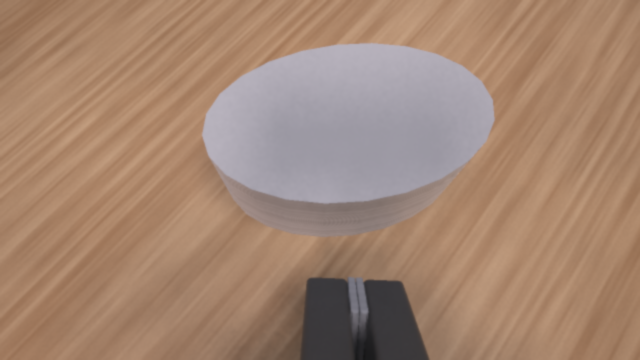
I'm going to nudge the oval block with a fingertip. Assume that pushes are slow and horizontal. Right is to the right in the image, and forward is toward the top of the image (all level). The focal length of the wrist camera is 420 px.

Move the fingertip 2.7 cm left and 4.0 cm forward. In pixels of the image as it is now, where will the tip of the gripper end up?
(260, 176)

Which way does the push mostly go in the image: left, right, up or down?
up

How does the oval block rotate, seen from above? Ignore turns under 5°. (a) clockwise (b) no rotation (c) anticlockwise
a

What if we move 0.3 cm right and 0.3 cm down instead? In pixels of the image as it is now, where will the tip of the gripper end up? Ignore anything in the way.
(362, 316)

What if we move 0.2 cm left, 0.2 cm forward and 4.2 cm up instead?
(359, 292)

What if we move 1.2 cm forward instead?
(351, 269)

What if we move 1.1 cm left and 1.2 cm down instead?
(311, 317)

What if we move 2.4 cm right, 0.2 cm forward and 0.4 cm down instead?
(434, 308)

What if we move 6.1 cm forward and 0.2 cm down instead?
(346, 119)

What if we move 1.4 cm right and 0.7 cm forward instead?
(401, 289)
